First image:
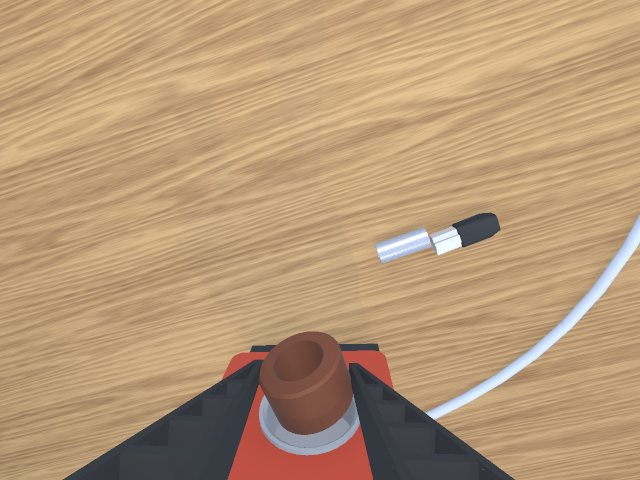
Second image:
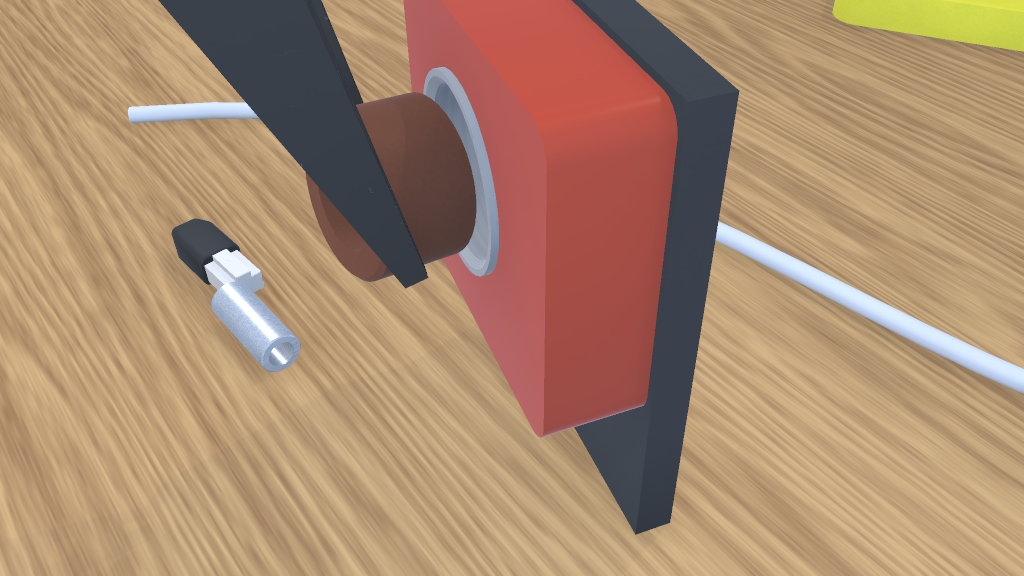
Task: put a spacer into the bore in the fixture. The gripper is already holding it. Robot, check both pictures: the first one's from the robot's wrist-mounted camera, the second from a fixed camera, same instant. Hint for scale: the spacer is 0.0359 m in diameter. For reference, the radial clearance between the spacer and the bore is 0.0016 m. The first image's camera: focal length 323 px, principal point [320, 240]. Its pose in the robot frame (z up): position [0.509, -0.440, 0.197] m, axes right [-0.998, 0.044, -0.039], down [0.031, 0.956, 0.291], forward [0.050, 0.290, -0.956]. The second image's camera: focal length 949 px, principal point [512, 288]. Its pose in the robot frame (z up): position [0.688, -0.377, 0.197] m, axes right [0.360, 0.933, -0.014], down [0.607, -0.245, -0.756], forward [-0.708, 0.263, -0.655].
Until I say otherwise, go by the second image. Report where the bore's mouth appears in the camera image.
[454, 174]
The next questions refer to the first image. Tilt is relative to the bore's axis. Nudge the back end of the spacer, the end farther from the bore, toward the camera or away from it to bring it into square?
Away from it
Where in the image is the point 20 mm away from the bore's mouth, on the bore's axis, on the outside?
[308, 366]
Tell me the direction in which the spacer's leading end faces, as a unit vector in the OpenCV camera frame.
[0.30, 0.88, 0.38]
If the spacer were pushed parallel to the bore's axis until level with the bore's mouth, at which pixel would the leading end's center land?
[314, 404]
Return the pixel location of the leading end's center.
[314, 395]
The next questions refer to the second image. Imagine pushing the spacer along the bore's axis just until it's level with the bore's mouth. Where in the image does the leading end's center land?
[452, 170]
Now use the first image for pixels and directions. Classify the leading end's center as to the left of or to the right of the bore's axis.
Right
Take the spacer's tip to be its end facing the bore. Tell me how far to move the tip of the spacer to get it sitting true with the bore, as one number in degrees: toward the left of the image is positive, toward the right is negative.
15°
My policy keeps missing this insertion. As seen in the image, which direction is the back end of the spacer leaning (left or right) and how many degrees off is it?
Left, 15 degrees
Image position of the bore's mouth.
[310, 404]
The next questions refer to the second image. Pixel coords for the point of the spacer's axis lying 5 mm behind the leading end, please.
[409, 180]
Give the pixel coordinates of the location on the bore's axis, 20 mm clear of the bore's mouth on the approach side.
[364, 194]
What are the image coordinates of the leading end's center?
[429, 175]
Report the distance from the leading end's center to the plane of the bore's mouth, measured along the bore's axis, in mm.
5
